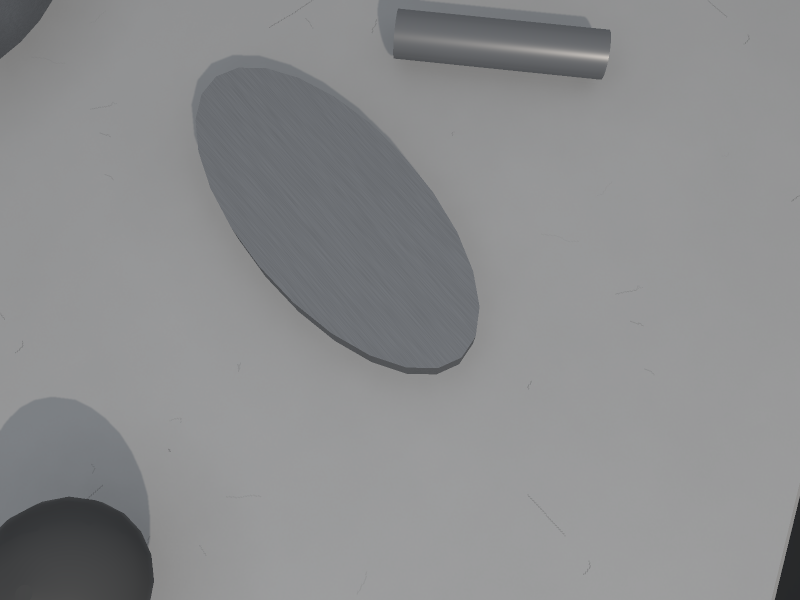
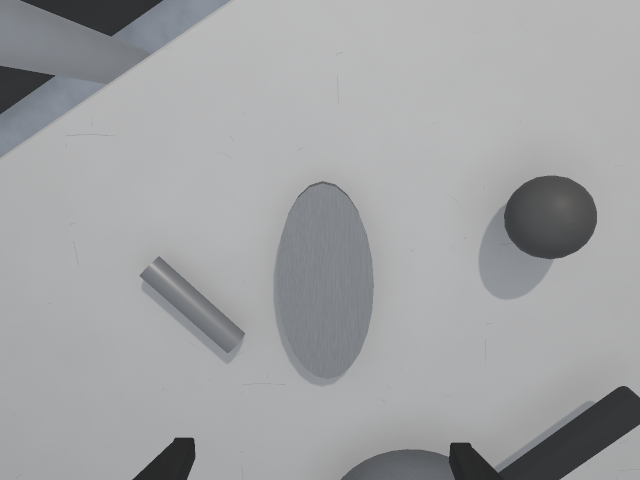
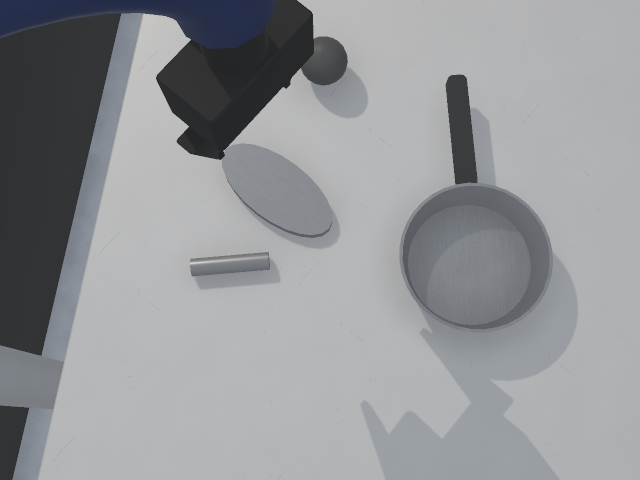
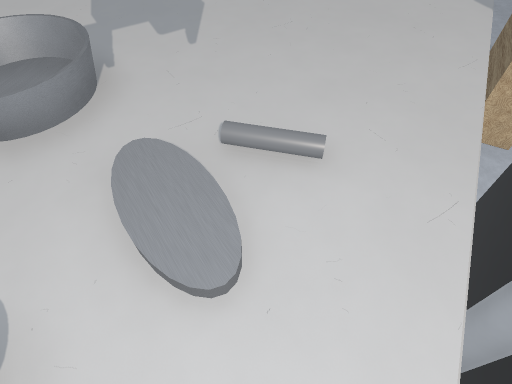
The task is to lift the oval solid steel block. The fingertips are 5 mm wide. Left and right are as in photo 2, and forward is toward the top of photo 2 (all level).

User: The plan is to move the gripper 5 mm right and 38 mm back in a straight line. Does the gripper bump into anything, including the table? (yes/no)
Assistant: no
